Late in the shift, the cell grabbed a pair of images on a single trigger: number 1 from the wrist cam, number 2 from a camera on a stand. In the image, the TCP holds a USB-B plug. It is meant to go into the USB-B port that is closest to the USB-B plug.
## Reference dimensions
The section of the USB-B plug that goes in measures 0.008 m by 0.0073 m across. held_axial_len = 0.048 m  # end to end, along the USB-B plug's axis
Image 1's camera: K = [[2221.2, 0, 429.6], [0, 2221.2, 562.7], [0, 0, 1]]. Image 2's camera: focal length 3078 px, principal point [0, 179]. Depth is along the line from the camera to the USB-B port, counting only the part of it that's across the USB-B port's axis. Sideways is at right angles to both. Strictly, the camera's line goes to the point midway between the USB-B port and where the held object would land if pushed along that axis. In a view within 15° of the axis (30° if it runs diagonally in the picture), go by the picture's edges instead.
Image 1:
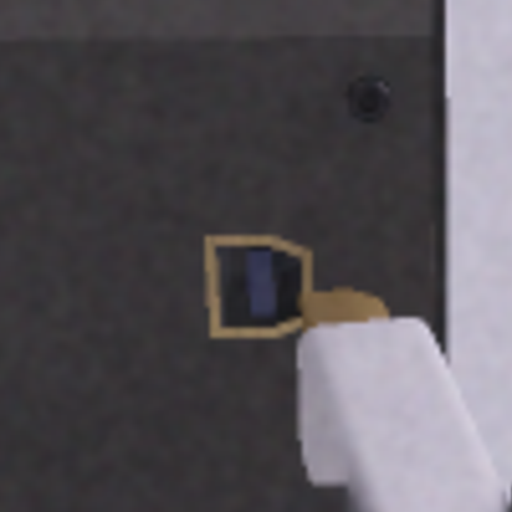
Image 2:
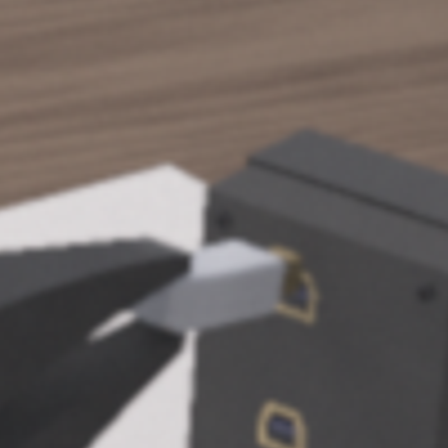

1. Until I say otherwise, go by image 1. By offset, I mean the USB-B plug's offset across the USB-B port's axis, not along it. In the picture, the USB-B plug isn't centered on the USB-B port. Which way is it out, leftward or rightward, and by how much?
Rightward, 7.7 mm

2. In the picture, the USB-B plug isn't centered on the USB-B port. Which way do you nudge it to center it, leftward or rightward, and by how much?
Leftward, 7.7 mm

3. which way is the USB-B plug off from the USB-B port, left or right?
right

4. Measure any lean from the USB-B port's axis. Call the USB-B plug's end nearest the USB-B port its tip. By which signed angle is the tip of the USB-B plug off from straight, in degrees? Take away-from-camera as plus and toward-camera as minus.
+2°

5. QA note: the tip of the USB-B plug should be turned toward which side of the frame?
Right

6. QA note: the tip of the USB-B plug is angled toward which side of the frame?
Left

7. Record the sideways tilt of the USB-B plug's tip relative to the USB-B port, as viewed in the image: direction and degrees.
Left, 12°
